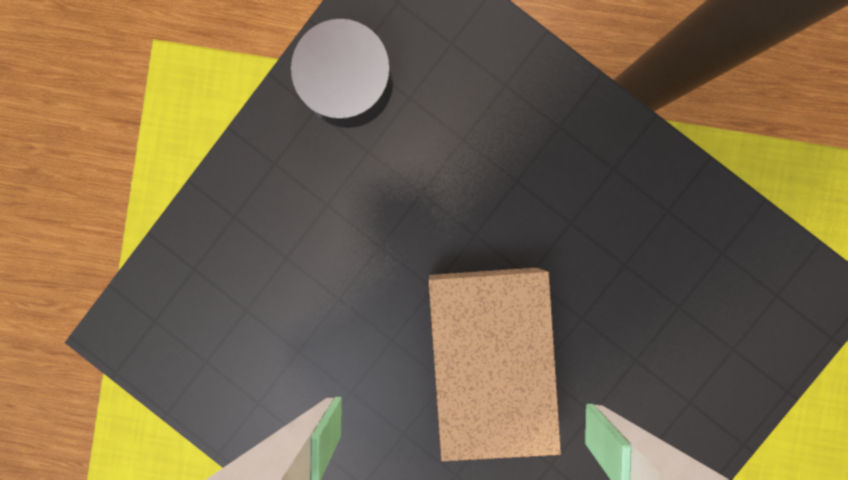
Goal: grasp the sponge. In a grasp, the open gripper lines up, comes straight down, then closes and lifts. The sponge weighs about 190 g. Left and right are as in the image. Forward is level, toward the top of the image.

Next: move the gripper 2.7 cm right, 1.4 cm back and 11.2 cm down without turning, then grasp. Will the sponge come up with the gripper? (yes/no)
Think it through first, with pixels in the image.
Open fingertips: [427, 360] and [565, 363]
Their height above the table: 3.3 cm
Way in: clear.
Between the pads: nothing. They close 0.2 cm short of it.
Answer: no

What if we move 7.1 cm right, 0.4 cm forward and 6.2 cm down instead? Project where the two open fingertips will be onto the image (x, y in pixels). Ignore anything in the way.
[518, 353] and [692, 357]

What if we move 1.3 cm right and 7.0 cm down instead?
[397, 357] and [562, 361]
